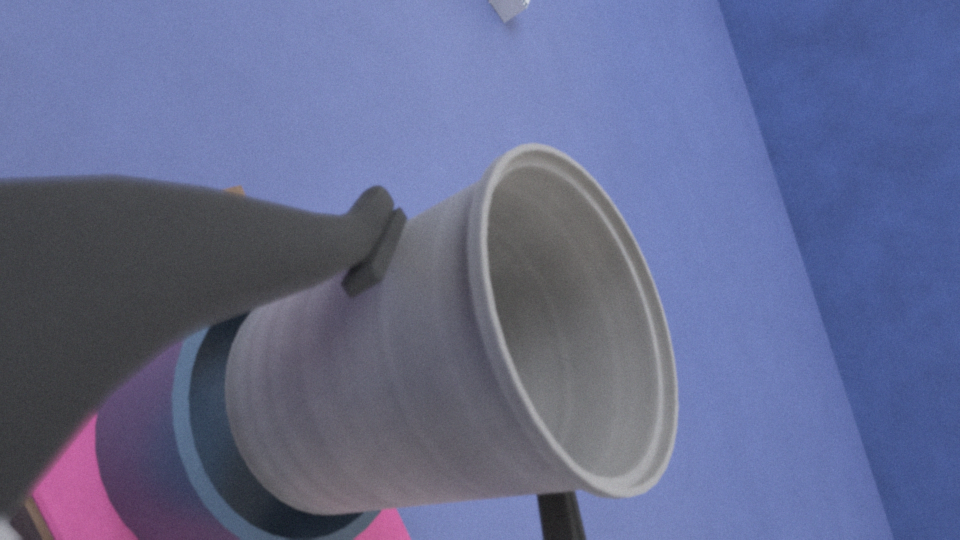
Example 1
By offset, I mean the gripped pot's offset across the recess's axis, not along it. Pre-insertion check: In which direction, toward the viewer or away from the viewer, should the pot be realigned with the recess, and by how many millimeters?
Toward the viewer, 1.5 mm
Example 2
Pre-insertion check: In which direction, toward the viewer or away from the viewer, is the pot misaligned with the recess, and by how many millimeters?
Away from the viewer, 1.5 mm
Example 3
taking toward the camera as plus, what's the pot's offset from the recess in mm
-1.5 mm
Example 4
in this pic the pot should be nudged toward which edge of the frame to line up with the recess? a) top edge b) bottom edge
b
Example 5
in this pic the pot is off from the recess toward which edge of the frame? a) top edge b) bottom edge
a
